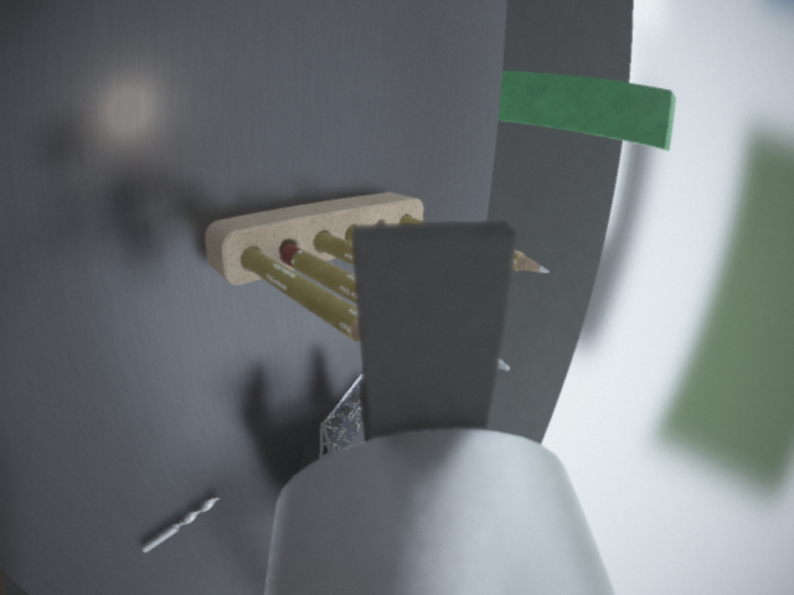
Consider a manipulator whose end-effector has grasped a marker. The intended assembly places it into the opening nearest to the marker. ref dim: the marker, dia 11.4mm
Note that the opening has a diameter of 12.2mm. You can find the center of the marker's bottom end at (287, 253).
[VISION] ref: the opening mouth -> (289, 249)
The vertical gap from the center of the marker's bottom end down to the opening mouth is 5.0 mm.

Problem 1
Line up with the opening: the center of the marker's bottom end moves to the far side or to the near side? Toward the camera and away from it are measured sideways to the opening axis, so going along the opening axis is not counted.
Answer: far side
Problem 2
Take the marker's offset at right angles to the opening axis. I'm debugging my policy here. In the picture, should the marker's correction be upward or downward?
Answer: Upward
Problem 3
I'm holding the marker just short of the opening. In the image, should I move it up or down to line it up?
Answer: up
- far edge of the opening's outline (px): (296, 253)
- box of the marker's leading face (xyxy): [280, 245, 294, 261]
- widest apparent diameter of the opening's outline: 21 px
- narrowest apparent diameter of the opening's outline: 17 px
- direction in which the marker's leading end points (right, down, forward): [-0.70, -0.34, 0.63]
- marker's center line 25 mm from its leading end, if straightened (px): (311, 266)
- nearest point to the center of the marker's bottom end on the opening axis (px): (293, 251)
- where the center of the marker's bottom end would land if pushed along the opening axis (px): (283, 251)
